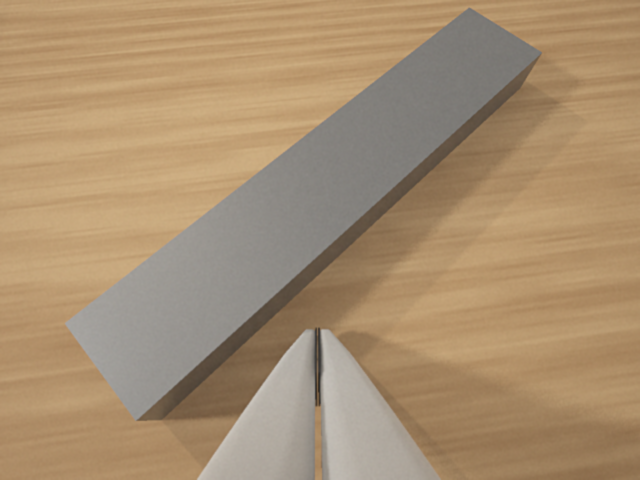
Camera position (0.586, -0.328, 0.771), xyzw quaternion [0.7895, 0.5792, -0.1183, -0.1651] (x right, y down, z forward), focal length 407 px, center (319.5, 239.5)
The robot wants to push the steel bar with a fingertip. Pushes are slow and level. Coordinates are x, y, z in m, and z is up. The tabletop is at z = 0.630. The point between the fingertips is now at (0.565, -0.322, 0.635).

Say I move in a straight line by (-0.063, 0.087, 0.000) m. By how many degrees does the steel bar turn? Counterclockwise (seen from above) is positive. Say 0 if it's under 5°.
0

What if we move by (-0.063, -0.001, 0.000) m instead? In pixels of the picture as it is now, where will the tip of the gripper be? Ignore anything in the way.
(265, 185)

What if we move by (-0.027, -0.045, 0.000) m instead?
(168, 306)

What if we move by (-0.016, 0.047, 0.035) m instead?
(460, 213)
